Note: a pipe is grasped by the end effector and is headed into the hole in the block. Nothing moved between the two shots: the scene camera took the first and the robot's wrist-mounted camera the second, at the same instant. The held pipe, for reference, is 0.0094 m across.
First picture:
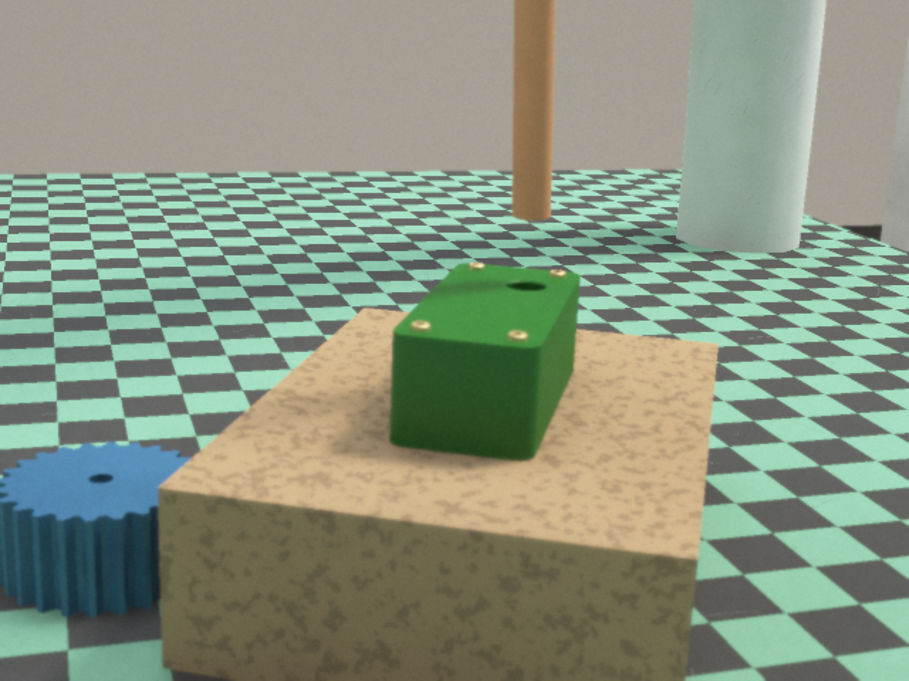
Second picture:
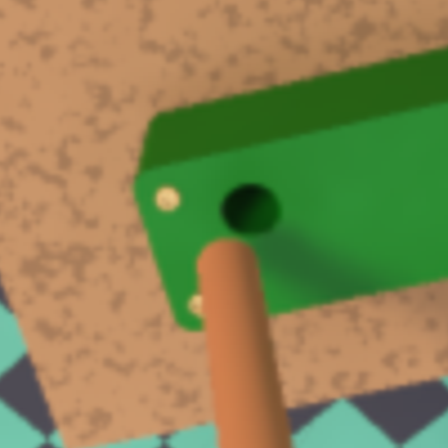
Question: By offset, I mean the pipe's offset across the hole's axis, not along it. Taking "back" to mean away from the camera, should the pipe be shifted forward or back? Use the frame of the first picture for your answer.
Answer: forward

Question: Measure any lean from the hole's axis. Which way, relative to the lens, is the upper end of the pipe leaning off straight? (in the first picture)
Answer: Toward the lens

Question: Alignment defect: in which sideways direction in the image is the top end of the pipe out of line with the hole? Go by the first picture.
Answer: Left

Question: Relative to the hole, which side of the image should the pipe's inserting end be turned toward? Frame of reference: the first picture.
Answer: Left
